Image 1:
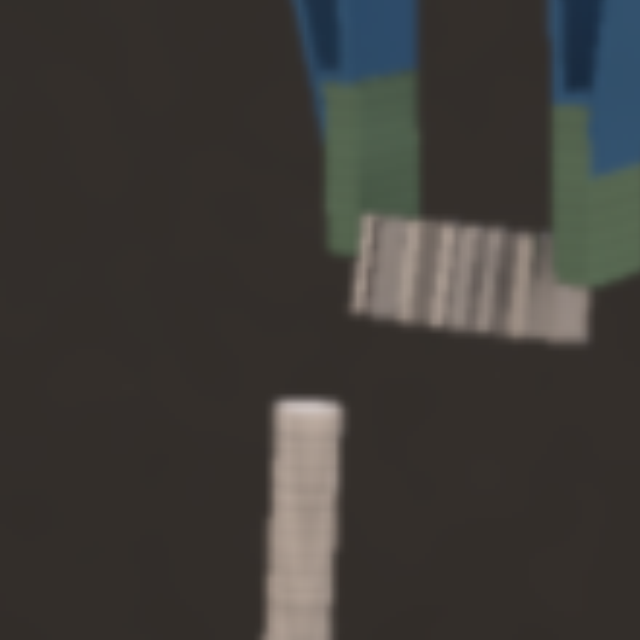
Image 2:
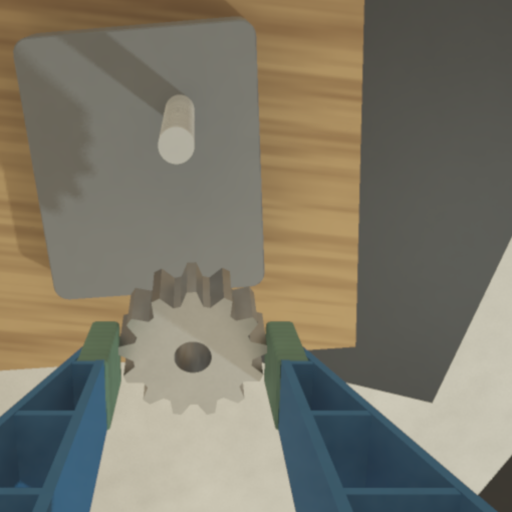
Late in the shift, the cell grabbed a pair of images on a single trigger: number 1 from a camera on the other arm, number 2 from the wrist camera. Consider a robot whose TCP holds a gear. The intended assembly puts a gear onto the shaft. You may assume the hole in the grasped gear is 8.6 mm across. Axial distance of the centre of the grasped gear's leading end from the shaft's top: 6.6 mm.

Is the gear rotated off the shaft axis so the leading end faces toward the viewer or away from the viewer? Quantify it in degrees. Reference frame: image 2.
Toward, 7.0 deg
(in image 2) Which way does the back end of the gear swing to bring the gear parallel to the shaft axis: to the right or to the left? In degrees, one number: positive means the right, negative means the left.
-0.2
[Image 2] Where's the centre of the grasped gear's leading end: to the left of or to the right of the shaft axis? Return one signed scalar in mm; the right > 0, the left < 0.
5.2
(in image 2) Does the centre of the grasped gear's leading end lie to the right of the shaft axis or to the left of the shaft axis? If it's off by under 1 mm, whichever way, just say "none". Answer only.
Right
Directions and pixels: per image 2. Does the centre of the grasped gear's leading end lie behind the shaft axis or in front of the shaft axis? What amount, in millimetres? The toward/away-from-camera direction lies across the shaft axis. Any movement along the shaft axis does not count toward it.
Behind, 40.9 mm
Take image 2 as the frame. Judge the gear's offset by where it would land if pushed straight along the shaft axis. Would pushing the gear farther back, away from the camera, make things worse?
Yes
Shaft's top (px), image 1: (308, 407)
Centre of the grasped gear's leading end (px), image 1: (469, 325)
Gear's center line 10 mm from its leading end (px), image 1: (477, 255)
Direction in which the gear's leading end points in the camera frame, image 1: [-0.13, 0.99, -0.03]
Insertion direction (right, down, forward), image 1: [-0.05, 1.00, 0.06]
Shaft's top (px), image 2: (176, 145)
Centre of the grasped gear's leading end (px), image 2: (193, 324)
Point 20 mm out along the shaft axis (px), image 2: (174, 166)
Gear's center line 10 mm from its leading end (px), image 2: (192, 347)
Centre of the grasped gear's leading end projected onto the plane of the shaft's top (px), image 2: (193, 313)
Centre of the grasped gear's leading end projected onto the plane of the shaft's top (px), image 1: (466, 370)
